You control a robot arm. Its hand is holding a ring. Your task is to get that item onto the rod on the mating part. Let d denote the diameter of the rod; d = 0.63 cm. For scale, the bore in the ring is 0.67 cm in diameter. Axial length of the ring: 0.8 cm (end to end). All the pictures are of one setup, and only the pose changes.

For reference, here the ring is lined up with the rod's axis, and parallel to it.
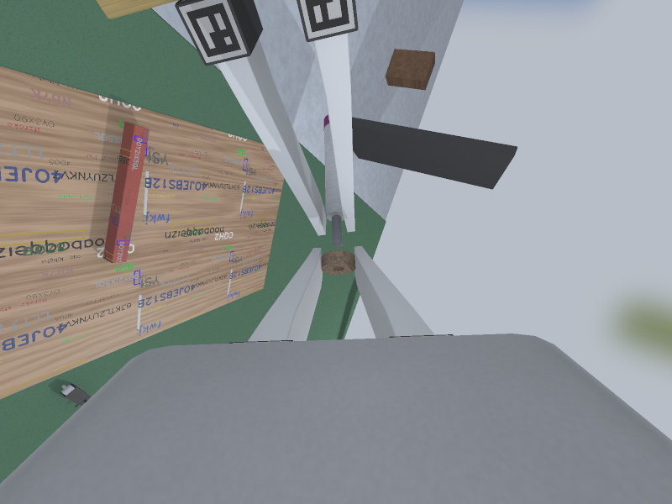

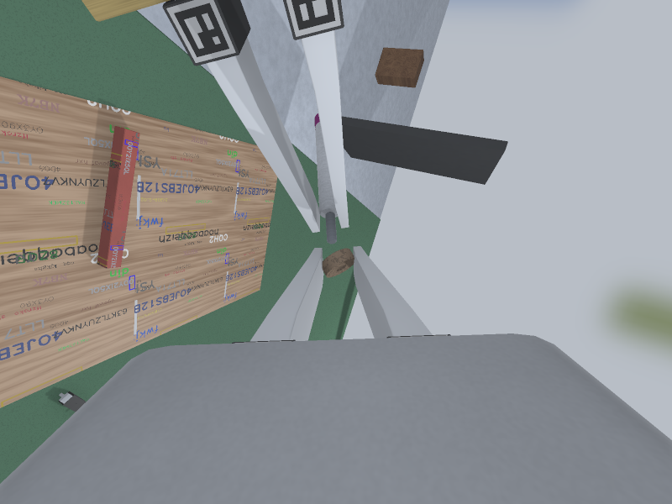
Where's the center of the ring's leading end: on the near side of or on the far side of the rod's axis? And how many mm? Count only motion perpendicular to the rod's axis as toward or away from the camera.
1 mm to the near side
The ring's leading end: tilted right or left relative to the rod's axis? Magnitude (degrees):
25 degrees left
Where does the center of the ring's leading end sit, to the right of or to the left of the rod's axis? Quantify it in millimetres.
1 mm right
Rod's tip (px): [332, 242]

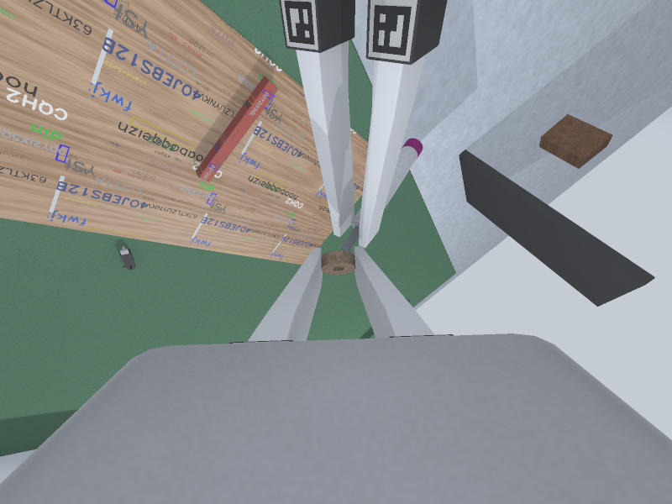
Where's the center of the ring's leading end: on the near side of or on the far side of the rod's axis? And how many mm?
6 mm to the near side
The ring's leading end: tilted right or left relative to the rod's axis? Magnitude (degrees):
33 degrees left
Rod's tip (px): [343, 252]

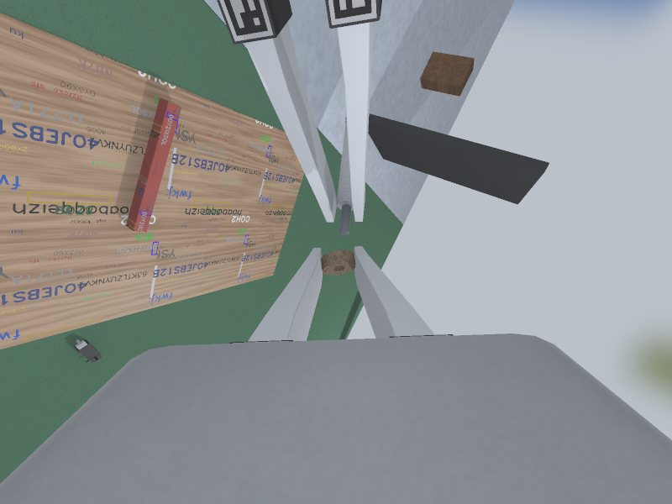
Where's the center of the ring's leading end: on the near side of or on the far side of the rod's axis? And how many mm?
1 mm to the near side
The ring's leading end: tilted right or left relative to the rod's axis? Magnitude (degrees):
15 degrees left
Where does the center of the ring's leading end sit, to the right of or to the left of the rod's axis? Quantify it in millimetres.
3 mm left
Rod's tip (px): [344, 234]

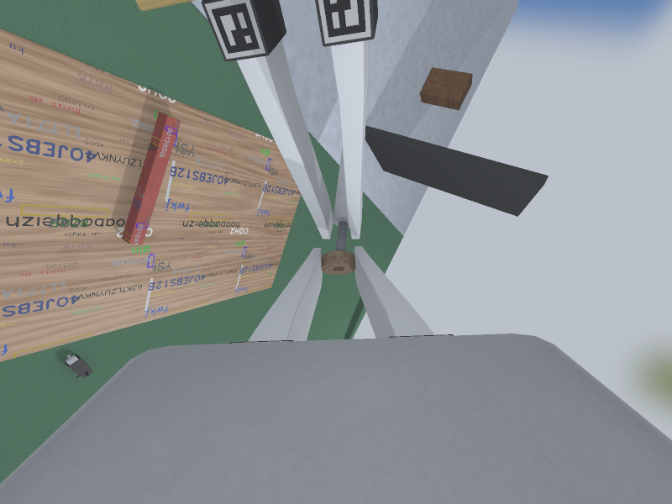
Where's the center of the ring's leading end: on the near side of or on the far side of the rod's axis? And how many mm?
1 mm to the near side
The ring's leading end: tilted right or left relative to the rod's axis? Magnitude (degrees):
8 degrees left
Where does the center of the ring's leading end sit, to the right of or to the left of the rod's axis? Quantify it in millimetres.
1 mm left
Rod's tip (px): [340, 251]

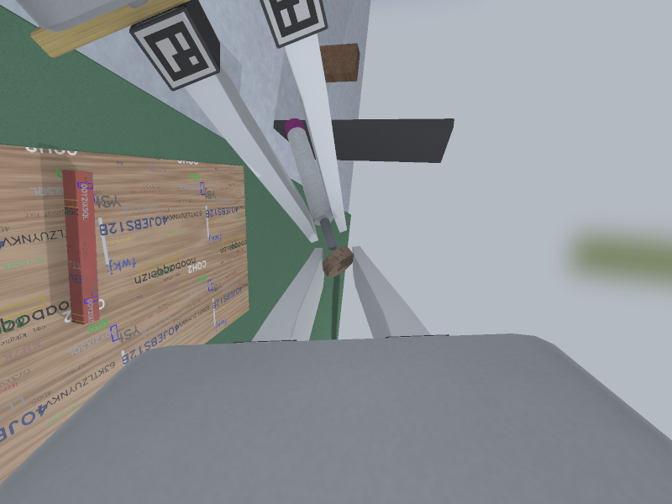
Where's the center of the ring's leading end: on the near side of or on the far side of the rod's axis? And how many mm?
1 mm to the far side
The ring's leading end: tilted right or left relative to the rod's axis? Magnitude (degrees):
20 degrees left
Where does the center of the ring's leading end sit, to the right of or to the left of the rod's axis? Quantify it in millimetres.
1 mm left
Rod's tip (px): [333, 248]

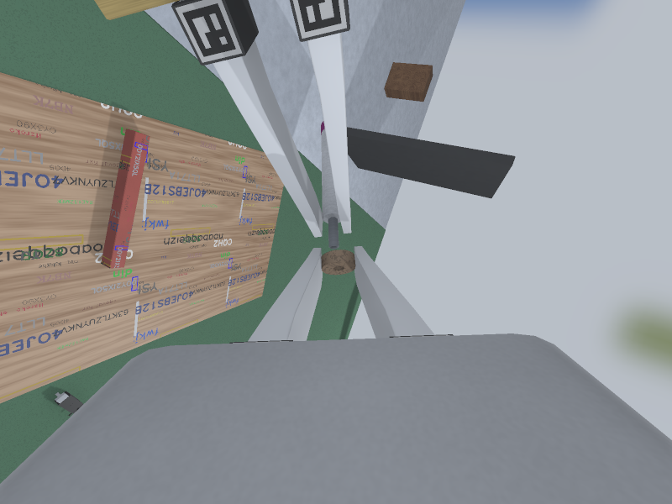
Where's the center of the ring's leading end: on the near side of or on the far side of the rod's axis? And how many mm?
0 mm
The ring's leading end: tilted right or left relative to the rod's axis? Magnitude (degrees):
3 degrees left
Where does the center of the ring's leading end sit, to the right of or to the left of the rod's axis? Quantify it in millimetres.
2 mm right
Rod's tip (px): [333, 247]

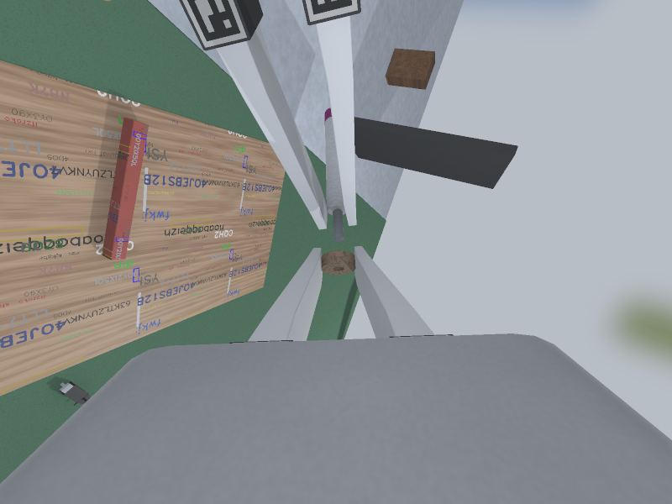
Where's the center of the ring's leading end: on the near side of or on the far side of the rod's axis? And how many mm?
4 mm to the far side
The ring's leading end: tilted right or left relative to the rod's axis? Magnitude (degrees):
0 degrees
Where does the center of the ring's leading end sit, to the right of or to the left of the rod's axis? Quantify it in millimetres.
1 mm left
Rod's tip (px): [338, 240]
